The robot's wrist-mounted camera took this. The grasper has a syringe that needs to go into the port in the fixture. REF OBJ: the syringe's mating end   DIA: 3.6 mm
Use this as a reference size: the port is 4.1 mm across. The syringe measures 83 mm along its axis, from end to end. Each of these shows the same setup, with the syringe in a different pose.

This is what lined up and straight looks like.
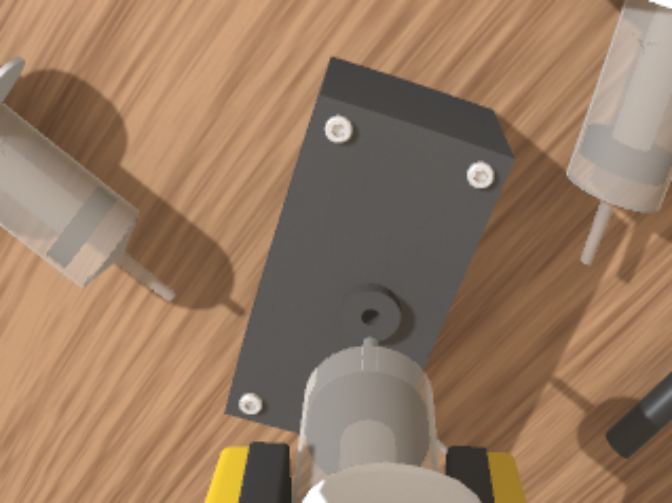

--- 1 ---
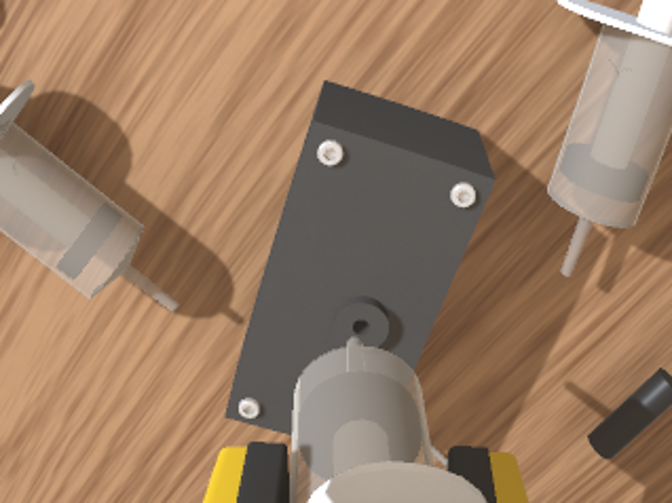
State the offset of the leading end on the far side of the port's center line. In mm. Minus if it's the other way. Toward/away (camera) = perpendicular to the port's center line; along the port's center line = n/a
-8

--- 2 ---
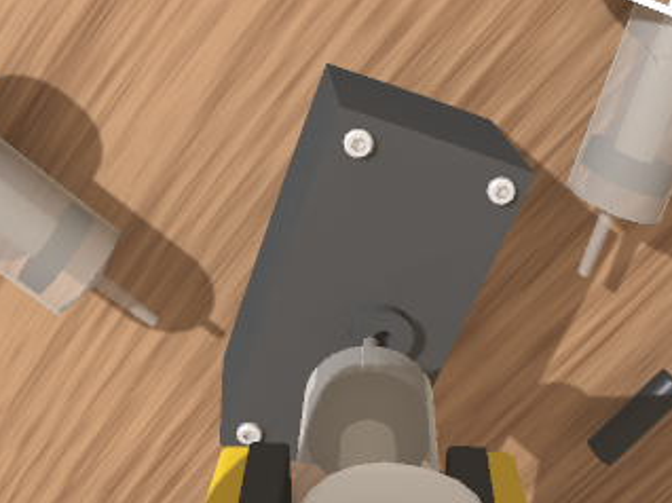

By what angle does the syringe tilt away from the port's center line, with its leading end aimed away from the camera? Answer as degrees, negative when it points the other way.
2

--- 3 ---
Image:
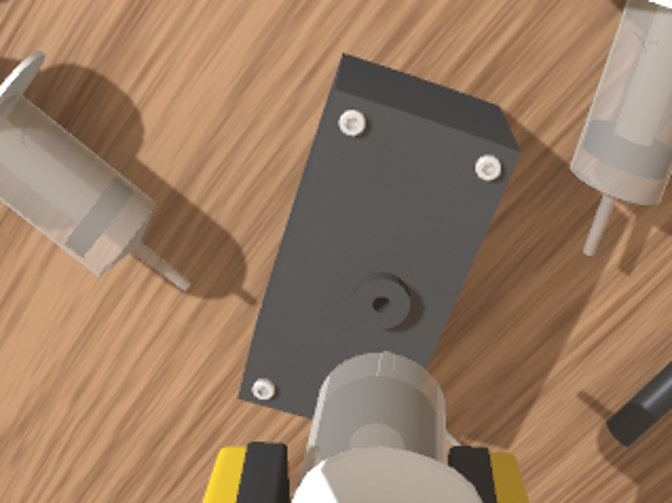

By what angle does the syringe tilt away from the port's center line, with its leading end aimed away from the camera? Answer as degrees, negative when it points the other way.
4

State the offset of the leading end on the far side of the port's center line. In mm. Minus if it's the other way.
2

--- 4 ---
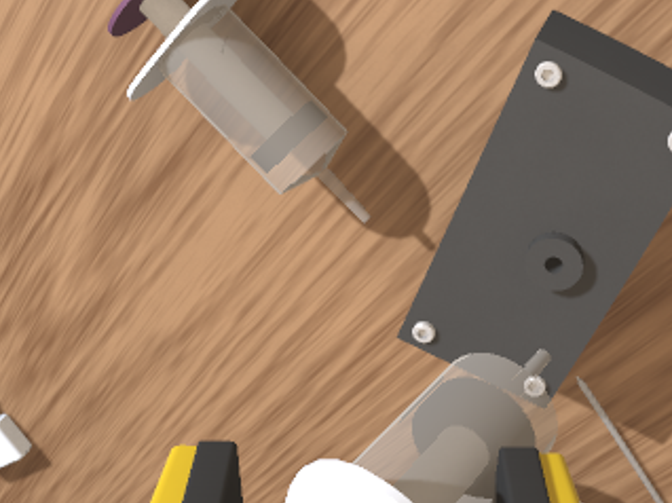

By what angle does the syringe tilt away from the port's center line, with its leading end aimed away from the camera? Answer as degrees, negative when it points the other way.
-3

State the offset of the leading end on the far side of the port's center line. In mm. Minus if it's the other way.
8

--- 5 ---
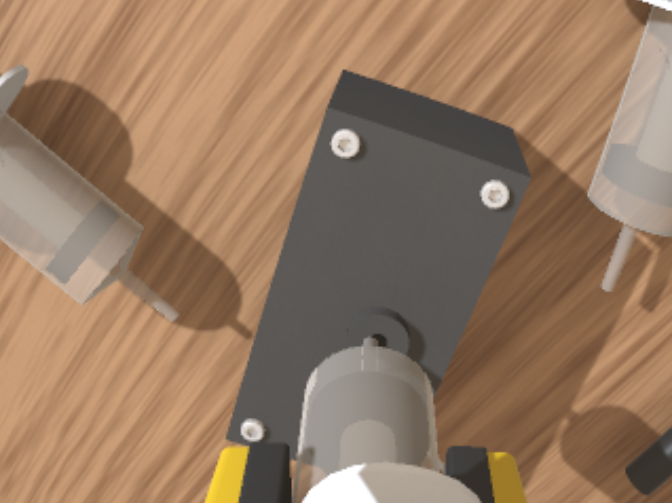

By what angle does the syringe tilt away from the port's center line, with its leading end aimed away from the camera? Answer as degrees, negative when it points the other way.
-2

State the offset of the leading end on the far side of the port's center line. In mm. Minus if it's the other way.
0

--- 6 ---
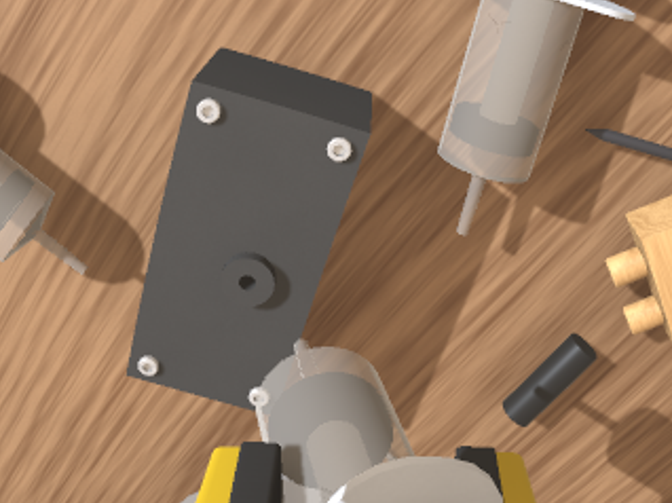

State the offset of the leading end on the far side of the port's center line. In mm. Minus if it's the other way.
-5
